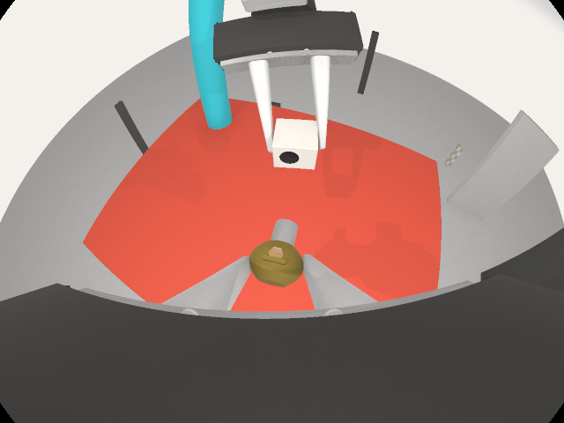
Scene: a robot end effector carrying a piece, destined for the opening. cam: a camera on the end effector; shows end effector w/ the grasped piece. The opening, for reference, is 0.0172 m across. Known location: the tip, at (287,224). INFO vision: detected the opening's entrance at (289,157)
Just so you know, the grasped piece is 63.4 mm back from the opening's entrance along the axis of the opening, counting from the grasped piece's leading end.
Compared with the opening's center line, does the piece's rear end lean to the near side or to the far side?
Near side

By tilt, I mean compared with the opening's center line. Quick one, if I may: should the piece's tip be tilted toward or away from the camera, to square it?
Toward

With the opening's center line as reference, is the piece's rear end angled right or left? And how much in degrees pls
9° left

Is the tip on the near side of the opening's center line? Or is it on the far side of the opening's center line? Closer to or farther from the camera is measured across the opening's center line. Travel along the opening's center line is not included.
Near side

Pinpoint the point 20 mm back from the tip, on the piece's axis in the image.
(280,250)

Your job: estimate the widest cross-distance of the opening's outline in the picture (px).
20

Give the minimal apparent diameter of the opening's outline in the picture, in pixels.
12

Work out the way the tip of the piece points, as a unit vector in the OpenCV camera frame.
[0.25, -0.85, 0.46]

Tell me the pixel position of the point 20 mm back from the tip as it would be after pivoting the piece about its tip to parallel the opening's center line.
(284,251)

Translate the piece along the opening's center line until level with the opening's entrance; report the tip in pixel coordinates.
(292,154)
